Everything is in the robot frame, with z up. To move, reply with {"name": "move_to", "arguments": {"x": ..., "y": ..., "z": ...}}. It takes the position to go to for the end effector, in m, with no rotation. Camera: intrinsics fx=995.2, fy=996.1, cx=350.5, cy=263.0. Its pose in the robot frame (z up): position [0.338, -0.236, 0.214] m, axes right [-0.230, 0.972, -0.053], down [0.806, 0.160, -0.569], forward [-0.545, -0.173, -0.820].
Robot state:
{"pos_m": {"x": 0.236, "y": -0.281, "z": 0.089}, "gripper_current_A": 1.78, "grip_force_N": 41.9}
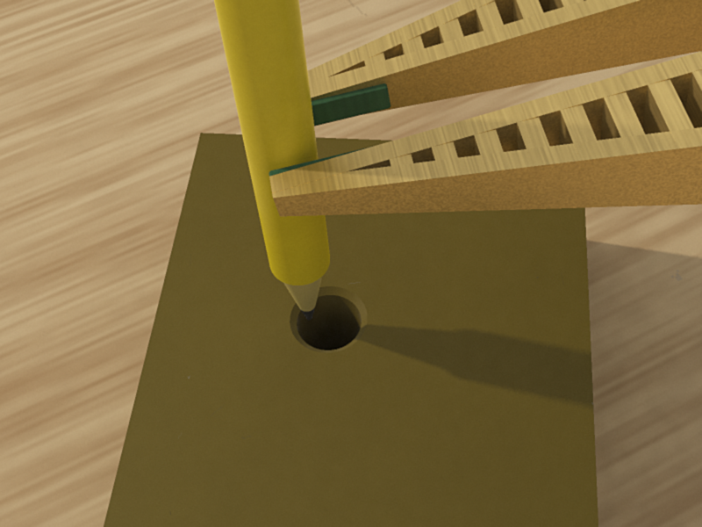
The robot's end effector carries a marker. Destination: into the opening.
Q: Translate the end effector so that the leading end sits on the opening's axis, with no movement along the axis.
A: {"name": "move_to", "arguments": {"x": 0.235, "y": -0.277, "z": 0.089}}
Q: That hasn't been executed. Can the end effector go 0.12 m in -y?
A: {"name": "move_to", "arguments": {"x": 0.236, "y": -0.401, "z": 0.089}}
